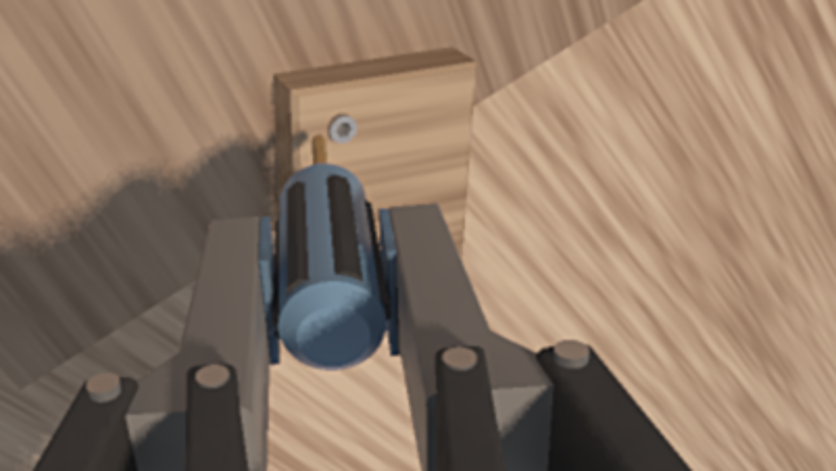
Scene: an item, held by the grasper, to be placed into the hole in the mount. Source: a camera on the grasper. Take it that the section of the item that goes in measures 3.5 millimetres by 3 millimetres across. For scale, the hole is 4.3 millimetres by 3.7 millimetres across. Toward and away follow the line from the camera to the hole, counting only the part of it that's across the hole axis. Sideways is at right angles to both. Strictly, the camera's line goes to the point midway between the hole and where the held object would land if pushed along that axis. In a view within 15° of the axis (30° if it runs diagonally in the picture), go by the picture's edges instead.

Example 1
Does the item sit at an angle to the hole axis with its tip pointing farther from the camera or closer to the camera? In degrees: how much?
Farther, 14 deg
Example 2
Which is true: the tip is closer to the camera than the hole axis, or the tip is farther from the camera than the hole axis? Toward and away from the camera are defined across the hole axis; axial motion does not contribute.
Closer
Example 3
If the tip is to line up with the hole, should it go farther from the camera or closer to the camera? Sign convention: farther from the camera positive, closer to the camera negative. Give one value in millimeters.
8.2
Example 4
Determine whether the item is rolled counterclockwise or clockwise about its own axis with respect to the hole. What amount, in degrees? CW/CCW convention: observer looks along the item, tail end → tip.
Can't tell exactly from this view: somewhere between 19 deg clockwise and 23 deg counterclockwise. A closer look or another angle would help.
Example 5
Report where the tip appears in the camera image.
[318, 140]
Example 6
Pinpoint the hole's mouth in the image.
[343, 129]
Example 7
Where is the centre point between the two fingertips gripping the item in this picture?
[327, 263]
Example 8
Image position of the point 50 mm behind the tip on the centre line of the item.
[326, 241]
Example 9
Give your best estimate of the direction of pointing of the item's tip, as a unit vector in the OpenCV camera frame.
[-0.01, -0.51, 0.86]
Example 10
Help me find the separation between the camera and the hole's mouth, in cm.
24.3 cm
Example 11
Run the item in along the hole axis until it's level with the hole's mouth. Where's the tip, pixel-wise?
[306, 128]
